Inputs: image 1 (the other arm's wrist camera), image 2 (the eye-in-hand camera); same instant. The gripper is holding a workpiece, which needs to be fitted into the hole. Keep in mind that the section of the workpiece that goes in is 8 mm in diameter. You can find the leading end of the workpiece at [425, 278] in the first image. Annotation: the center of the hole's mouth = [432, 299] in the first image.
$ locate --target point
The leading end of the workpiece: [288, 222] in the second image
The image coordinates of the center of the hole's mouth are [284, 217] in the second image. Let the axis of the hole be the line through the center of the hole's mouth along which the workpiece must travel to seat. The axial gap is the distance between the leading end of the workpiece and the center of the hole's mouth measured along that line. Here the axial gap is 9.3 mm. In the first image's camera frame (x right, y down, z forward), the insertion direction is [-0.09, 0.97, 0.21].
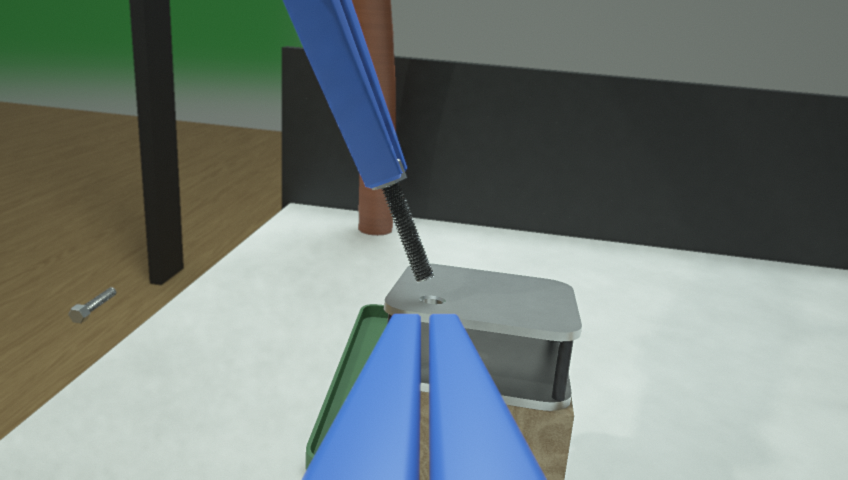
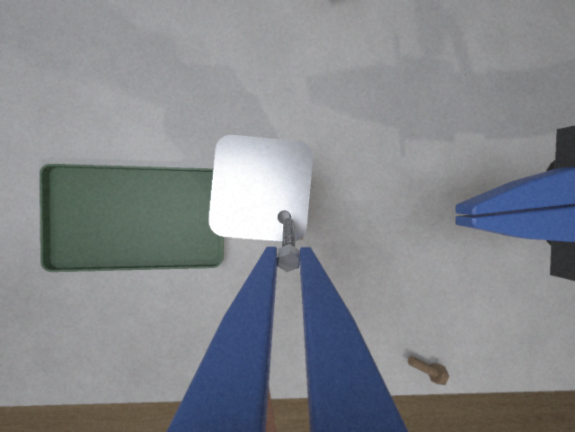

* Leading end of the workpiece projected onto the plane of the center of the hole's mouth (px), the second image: [288, 222]
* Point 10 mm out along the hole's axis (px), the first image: [435, 275]

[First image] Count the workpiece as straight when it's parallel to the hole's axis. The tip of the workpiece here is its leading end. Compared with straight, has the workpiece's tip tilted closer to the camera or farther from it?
Closer to the camera.

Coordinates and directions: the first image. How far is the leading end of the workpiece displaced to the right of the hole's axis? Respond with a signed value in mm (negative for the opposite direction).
-3.7

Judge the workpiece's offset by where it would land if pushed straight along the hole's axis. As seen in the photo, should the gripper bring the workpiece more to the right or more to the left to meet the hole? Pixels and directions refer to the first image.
It should bring it more to the right.
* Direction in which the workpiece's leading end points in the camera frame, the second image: [0.01, -0.44, 0.90]

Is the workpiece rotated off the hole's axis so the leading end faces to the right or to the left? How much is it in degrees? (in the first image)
Right, 26 degrees
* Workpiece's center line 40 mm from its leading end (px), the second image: [288, 255]
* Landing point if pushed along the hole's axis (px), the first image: [423, 301]

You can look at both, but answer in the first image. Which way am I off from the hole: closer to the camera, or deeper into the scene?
Closer to the camera.

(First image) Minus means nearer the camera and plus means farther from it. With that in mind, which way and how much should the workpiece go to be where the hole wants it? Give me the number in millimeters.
+3.1 mm
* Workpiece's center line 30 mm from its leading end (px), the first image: [398, 206]

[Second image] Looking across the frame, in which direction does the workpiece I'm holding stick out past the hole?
To the right.
